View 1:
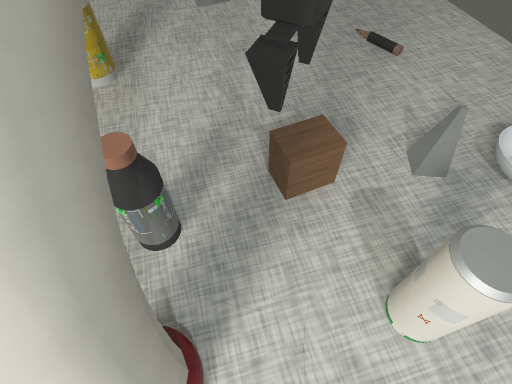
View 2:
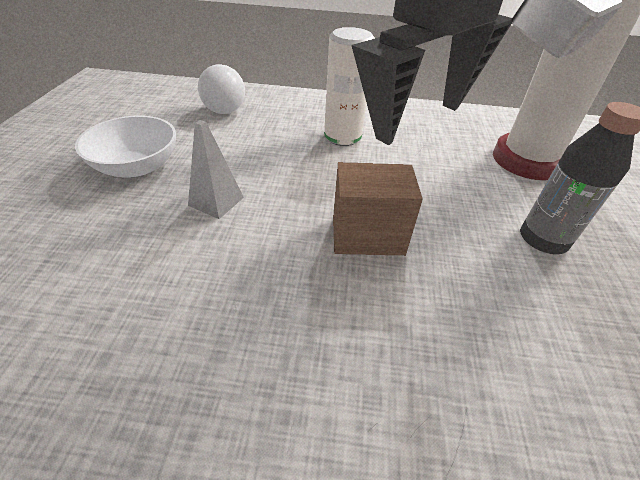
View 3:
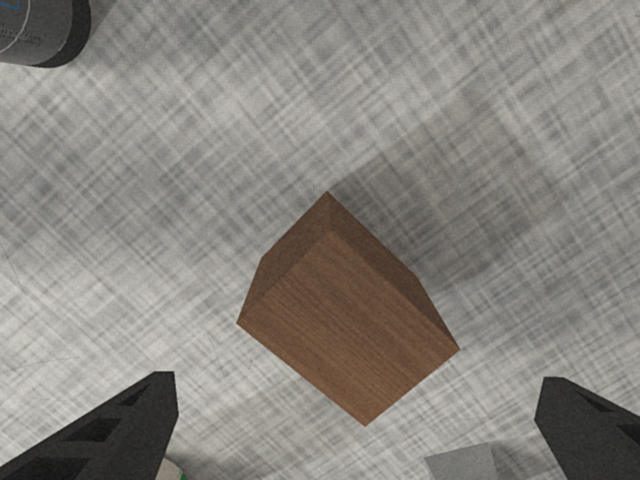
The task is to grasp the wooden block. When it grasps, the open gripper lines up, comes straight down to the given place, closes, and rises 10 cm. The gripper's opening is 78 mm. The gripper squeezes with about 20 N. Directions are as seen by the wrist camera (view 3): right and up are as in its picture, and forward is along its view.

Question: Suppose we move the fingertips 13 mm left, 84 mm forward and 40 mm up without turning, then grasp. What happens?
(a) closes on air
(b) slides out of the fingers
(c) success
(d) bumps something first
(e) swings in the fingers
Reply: b

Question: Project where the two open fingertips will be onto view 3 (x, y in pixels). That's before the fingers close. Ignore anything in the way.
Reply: [217, 223] and [400, 226]

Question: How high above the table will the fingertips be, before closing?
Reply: 43 mm

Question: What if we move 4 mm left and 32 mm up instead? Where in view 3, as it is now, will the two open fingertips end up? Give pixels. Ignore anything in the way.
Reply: [160, 244] and [522, 251]

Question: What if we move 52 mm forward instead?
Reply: [231, 335] and [456, 338]

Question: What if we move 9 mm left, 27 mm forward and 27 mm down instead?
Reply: [178, 451] and [453, 454]

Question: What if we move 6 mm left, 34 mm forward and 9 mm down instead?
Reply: [196, 378] and [455, 381]

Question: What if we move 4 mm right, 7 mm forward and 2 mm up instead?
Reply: [206, 373] and [539, 377]

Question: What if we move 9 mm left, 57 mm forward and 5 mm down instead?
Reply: [209, 346] and [427, 350]
